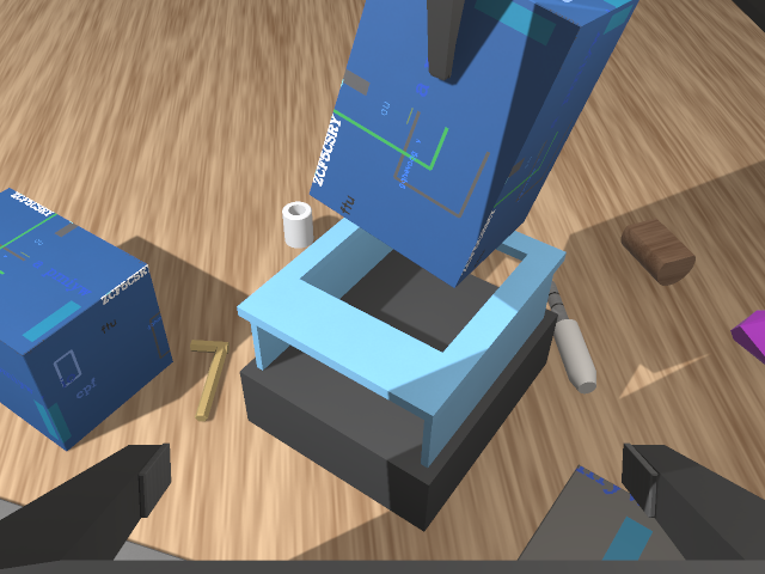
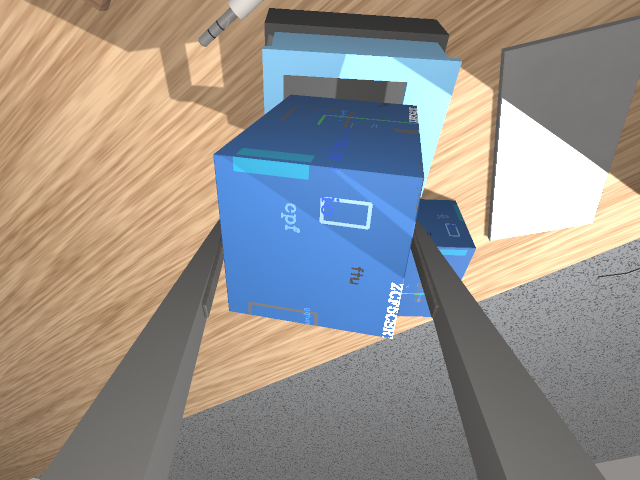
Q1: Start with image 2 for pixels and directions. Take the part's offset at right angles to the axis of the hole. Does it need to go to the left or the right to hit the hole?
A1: left
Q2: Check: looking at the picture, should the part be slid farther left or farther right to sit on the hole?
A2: Farther left
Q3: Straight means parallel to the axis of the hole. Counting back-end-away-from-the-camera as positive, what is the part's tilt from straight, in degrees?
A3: -14 degrees
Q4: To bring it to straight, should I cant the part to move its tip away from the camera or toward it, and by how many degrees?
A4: Tip toward the camera, 14°
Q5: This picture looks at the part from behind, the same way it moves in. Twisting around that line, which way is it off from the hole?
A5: Counterclockwise.
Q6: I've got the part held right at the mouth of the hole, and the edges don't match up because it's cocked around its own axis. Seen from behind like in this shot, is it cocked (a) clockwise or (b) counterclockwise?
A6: b
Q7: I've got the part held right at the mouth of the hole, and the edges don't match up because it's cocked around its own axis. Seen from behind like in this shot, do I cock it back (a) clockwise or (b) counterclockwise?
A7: a
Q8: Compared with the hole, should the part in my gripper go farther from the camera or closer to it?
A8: It should go farther from the camera.
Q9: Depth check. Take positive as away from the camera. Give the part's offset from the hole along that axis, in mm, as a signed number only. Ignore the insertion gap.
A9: -2
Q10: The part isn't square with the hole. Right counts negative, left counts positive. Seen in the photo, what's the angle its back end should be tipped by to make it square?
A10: -10°
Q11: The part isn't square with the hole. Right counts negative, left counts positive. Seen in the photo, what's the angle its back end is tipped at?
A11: 10°
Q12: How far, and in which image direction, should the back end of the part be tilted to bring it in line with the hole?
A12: 10° to the right
